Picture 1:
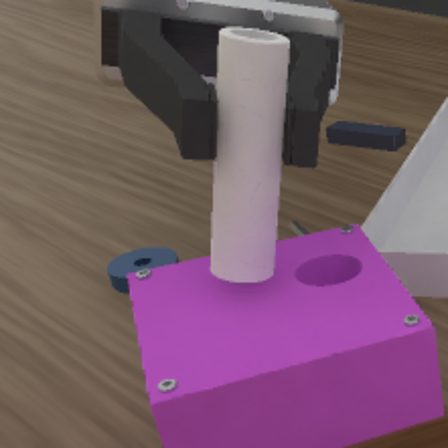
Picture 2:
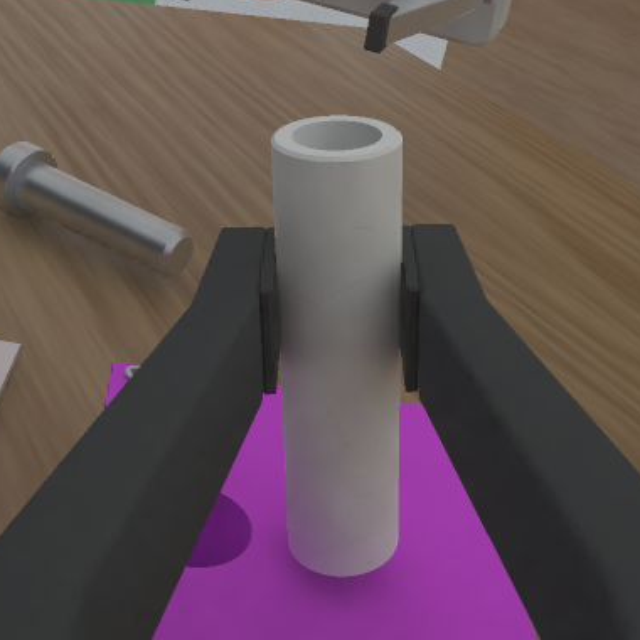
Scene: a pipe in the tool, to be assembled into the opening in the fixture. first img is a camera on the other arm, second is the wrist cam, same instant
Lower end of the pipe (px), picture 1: [242, 270]
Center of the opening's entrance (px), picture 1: [329, 269]
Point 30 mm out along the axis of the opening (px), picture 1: [315, 191]
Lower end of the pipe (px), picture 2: [343, 537]
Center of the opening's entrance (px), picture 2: [190, 523]
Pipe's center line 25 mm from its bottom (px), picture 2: [341, 425]
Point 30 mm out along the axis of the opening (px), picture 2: [220, 389]
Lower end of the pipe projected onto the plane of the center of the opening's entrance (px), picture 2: [337, 558]
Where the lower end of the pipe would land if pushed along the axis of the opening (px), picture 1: [245, 282]
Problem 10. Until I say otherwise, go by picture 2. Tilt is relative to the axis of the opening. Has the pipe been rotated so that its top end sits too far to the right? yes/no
no
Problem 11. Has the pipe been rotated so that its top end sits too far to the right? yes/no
no
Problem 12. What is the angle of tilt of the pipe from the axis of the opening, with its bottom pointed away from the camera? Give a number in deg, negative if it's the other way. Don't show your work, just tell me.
3
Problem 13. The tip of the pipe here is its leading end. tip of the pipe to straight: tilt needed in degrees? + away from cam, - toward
-3°
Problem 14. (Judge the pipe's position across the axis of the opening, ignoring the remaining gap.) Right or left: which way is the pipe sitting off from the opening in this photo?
right
